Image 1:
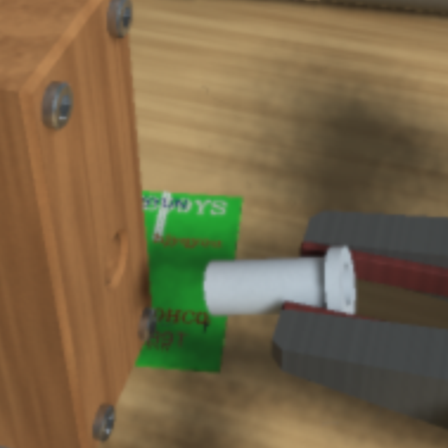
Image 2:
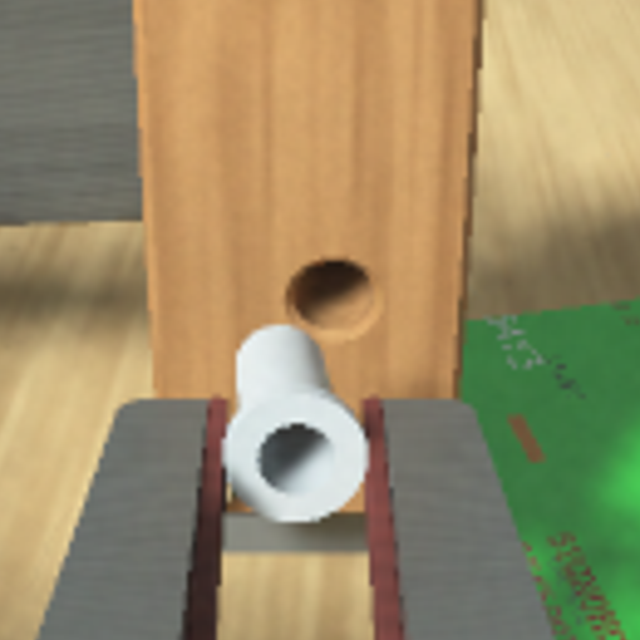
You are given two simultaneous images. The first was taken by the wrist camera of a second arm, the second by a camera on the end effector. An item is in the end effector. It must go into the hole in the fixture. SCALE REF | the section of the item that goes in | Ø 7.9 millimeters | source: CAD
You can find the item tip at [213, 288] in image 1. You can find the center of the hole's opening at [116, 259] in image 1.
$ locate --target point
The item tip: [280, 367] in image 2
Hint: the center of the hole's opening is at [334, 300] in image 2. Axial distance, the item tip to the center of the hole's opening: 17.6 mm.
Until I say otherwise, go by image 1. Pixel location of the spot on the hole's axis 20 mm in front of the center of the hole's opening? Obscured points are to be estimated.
[238, 284]

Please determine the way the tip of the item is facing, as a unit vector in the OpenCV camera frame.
[-0.94, 0.08, 0.34]

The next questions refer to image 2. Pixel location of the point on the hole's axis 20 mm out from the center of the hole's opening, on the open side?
[339, 418]

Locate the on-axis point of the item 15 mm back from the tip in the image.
[291, 433]

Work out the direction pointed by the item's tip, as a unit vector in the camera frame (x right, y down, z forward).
[-0.07, -0.09, 0.99]

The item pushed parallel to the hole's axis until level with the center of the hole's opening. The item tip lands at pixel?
[281, 267]

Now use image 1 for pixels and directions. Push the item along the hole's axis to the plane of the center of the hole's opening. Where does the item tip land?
[102, 265]

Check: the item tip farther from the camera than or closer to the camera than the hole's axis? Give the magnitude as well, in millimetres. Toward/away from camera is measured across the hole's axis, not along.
Closer, 6.5 mm

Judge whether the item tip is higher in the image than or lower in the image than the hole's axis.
Lower

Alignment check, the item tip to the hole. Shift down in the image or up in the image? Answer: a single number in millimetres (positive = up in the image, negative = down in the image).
1.2

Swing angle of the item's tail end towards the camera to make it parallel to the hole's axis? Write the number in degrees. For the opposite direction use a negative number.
-8
